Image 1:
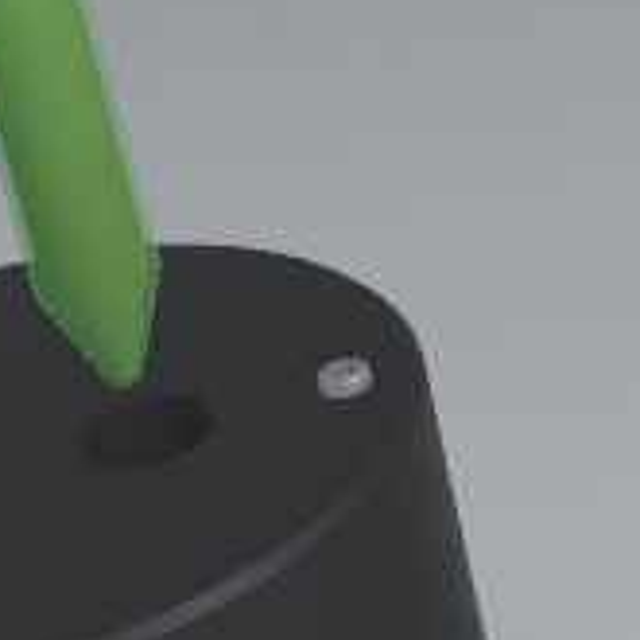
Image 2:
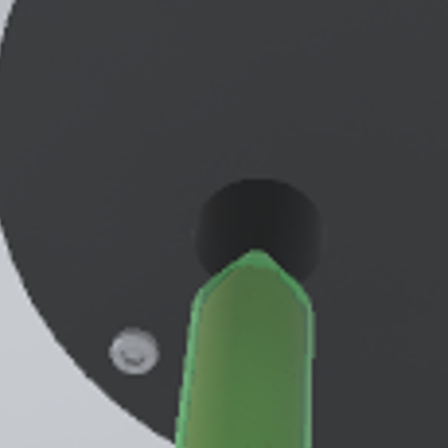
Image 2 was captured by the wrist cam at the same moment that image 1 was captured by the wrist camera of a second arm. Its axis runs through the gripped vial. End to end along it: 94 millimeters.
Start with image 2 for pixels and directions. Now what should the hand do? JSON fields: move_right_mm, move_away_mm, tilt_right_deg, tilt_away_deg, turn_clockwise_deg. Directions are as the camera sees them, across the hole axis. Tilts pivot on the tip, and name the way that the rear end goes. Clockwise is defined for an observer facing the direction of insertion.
{"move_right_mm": 0.1, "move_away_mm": 0.5, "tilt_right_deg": 0, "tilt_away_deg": 0, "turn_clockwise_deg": 0}
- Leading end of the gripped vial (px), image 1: [126, 379]
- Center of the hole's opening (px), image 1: [144, 432]
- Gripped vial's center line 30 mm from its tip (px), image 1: [46, 95]
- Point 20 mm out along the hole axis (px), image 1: [93, 249]
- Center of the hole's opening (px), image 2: [259, 238]
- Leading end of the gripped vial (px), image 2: [256, 263]
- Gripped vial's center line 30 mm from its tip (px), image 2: [244, 429]
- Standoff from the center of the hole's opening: 6.2 mm
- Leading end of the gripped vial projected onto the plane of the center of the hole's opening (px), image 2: [258, 234]
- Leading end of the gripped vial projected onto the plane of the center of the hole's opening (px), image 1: [141, 434]
